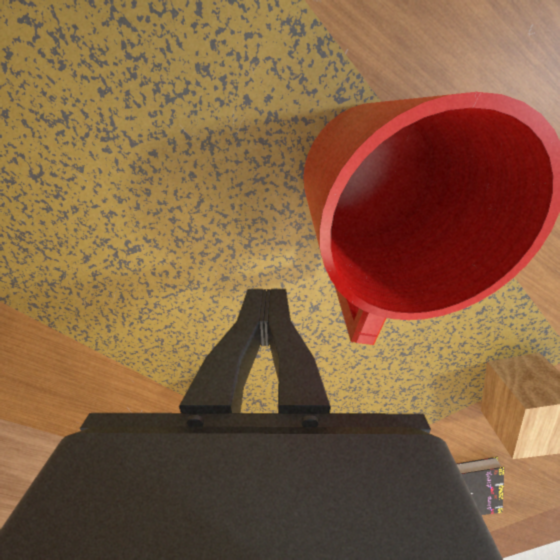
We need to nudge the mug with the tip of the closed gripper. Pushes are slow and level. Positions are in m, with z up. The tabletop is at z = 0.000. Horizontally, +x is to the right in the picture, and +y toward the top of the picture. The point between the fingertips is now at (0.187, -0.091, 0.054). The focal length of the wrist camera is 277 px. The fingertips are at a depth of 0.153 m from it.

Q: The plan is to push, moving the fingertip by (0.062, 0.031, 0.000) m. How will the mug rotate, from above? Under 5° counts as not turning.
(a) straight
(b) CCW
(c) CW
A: b

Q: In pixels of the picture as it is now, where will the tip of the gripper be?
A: (392, 249)

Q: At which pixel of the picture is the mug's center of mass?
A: (381, 204)

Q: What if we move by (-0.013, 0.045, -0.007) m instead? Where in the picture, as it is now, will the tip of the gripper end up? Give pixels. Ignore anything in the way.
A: (238, 216)

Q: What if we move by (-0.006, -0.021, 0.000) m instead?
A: (258, 329)

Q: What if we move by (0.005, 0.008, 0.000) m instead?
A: (275, 287)

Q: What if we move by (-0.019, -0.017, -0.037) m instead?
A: (243, 290)

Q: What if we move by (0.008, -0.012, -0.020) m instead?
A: (281, 297)

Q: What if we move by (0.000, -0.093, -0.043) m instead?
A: (272, 359)

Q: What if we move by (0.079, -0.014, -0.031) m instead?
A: (388, 291)
